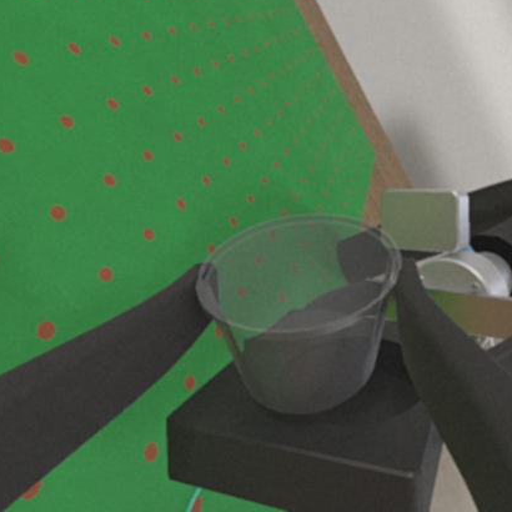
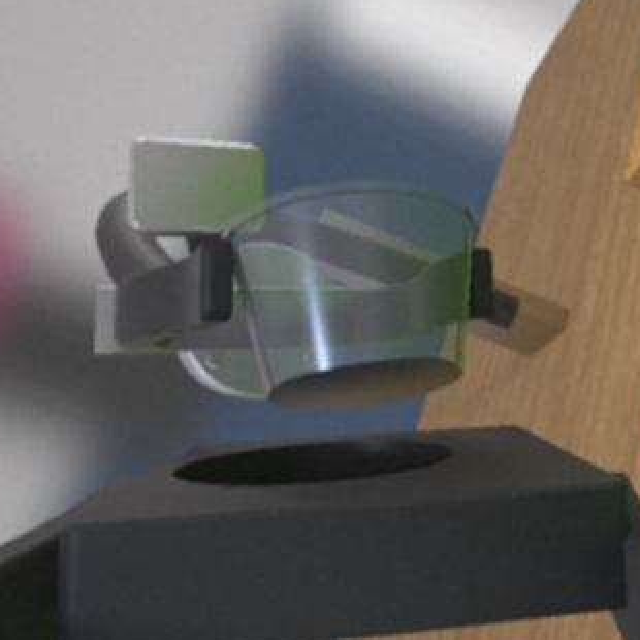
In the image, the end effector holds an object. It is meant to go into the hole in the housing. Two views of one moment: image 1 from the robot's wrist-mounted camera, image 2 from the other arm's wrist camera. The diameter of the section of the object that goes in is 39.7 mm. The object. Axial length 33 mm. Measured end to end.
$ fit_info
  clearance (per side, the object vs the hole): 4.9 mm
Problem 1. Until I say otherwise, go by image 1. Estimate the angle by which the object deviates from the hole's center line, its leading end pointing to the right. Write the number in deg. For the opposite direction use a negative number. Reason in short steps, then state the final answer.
Leading end at (310, 354)
30 mm back along its center line: (303, 269)
If it were straight, that would be at (308, 256)
The difference has a component of 3.9 px to the left
At about 3.48 px/mm, that's 3.9 / 3.48 = 1.1 mm
Its rear end leans asin(1.1 / 30) = 2° that way, so its leading end points to the right
Final answer: 2

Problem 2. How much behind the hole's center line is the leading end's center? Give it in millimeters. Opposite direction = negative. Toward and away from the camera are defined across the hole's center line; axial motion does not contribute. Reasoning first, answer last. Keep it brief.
Image 1: leading end at (310, 354), hole at (354, 373)
Image 2: leading end at (368, 386), hole at (320, 459)
Let g be the gap along the axis, d the offset away from image 1's camera, and s the offset to the right in image 1
s ≈ -13.6 mm
In image 1 it looks 5.5 mm out along the axis: 0.87 g + 0.5 d + 0.02 s = 5.5
In image 2 it looks 13.6 mm out along the axis: 0.99 g - 0.13 d - 0.05 s = 13.6
Solving: g = 11.9 mm, d = -9.1 mm
Final answer: -9.1

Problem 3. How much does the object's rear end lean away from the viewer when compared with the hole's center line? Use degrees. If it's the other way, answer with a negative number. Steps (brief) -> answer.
If it were straight, the object would be seen about 62° from end-on
It's seen about 47° from end-on
Its rear end leans 62 - 47 = 15° toward the viewer, so its leading end points away from the viewer
Final answer: -15

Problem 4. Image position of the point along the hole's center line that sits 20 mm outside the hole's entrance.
(353, 312)

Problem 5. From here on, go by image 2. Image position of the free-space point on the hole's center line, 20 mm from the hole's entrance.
(319, 348)

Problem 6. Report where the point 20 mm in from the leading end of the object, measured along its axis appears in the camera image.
(359, 295)

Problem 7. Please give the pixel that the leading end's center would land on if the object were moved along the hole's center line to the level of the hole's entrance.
(369, 446)

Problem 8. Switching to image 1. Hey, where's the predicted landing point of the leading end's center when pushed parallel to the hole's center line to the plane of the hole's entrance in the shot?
(311, 393)
